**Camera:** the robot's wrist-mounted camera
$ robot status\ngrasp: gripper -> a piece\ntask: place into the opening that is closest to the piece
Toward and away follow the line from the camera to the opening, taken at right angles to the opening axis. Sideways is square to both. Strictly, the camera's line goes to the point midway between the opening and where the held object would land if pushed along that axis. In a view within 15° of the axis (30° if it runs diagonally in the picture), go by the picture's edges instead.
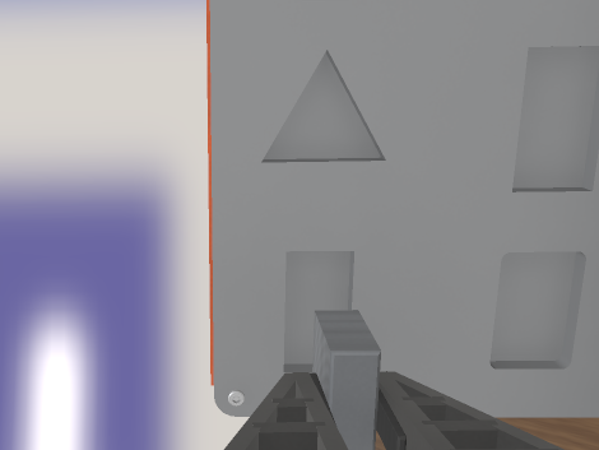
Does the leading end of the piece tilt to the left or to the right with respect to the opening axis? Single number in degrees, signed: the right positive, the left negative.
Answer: -0.1
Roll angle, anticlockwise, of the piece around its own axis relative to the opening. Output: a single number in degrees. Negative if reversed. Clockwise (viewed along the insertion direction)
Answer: 0.0
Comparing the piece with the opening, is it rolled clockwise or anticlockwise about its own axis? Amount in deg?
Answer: 0.0 deg
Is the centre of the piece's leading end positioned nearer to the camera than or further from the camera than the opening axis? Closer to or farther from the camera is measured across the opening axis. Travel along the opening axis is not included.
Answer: Further
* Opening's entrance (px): x=318, y=313
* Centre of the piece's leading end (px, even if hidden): x=333, y=362
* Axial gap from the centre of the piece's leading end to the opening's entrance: 22 mm
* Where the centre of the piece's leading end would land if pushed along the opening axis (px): x=318, y=323
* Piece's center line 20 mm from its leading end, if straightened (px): x=350, y=408
